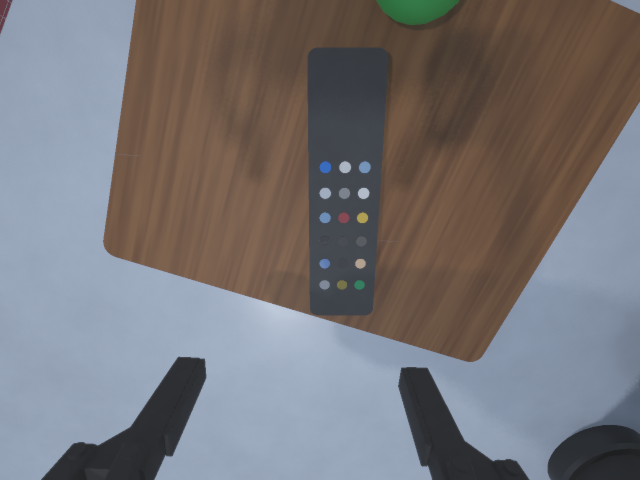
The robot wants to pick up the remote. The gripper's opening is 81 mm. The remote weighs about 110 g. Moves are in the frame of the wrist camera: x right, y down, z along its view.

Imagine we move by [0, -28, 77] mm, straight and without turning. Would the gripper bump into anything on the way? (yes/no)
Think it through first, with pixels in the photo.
Path of the gripper's tip: [303, 372] to [309, 282]
Height above the table: 113 mm to 31 mm
Nothing is in the way.
Answer: no
